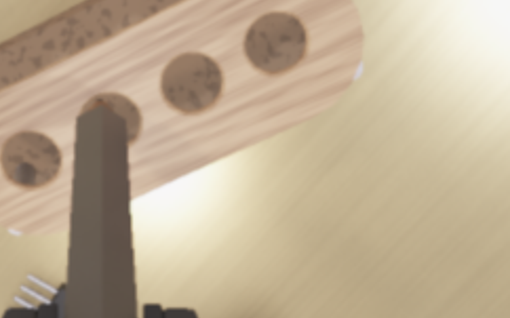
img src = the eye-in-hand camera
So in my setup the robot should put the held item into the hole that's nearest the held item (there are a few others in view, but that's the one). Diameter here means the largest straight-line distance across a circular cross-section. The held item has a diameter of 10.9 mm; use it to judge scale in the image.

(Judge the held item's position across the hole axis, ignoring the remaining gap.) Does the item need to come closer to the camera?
No.

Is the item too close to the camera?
Yes.

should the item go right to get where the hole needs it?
yes
